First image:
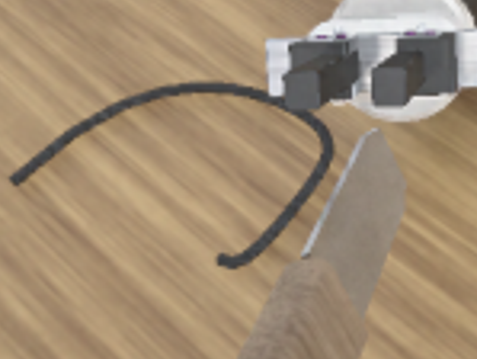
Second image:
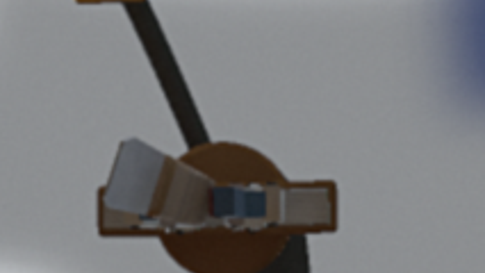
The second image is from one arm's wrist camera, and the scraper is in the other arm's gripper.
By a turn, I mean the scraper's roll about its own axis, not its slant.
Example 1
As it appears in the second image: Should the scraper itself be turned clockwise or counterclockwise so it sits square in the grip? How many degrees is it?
counterclockwise, 19°
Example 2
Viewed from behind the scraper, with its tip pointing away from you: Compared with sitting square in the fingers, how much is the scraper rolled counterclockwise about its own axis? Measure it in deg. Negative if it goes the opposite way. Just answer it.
19
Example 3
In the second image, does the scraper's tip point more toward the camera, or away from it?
toward
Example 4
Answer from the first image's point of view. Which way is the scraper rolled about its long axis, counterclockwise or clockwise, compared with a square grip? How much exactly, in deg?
counterclockwise, 19°
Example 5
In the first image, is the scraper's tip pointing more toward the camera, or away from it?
away
